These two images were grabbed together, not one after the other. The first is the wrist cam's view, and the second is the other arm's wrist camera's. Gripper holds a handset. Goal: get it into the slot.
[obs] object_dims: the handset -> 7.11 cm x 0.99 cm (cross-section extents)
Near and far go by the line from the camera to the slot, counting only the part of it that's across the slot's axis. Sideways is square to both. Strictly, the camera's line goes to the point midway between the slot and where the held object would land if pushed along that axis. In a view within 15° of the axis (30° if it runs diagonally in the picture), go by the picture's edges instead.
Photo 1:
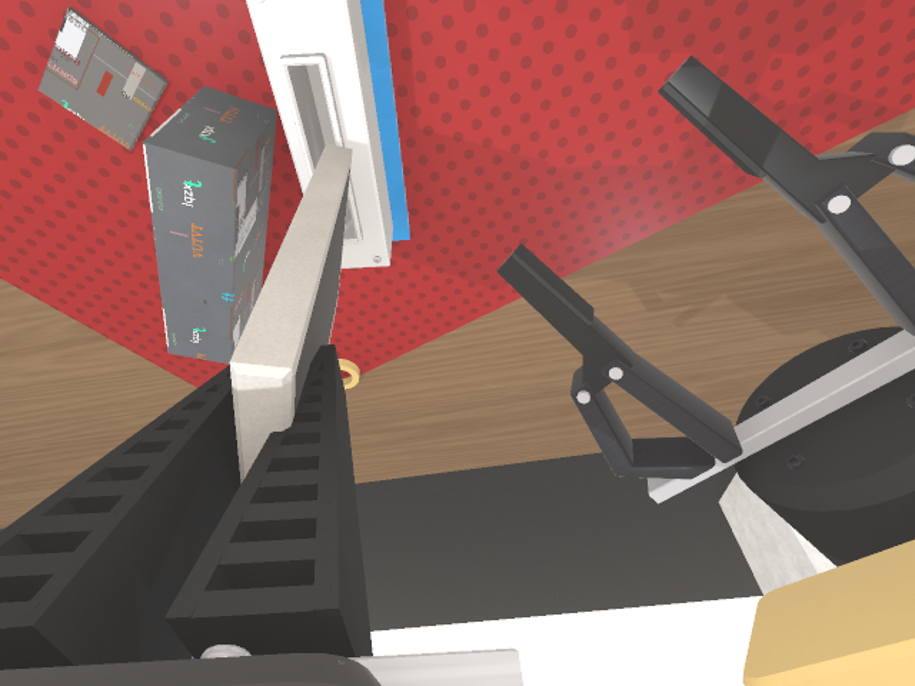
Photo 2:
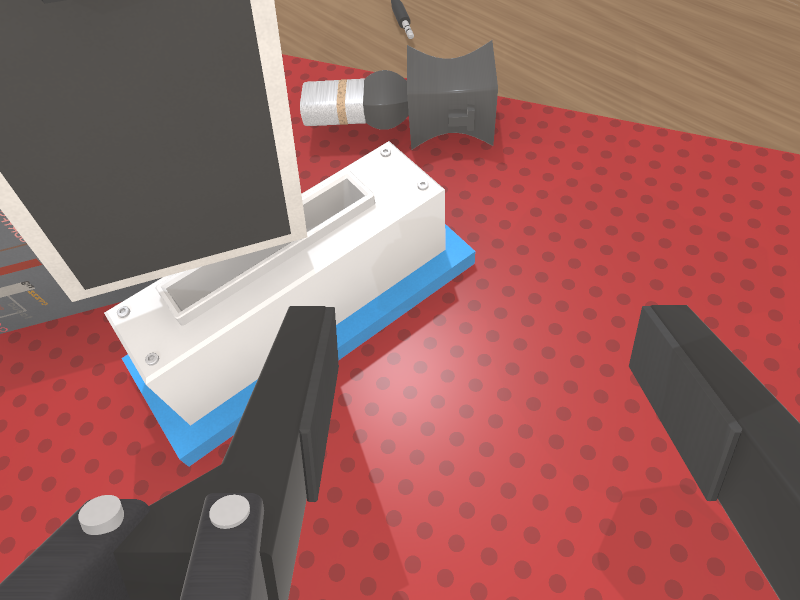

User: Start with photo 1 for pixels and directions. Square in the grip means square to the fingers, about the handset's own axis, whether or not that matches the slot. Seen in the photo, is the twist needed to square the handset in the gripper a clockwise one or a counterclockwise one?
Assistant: It's a counterclockwise twist.
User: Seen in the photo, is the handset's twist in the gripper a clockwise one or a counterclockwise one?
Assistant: It's a clockwise twist.
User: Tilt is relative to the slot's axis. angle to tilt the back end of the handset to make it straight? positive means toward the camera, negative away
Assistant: -7°
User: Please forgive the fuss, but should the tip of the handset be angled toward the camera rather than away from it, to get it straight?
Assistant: Yes
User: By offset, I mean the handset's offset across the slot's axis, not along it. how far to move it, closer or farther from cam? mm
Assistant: closer, 22 mm
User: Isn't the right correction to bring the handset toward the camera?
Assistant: Yes
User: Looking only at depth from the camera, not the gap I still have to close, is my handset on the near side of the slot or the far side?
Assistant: It's on the far side.
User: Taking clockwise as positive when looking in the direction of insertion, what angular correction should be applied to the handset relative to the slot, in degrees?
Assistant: -16°
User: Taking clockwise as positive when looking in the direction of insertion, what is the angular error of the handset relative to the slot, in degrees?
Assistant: 16°
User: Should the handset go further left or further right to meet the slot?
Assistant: left
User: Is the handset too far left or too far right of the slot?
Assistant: right
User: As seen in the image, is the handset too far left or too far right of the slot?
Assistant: Too far right
